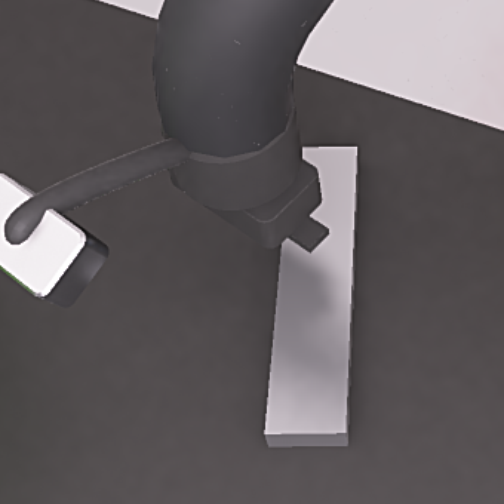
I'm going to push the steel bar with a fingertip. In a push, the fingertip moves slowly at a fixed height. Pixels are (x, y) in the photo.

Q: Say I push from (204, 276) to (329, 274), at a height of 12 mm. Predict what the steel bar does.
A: It slides, and turns clockwise by about 10° (seen from above).
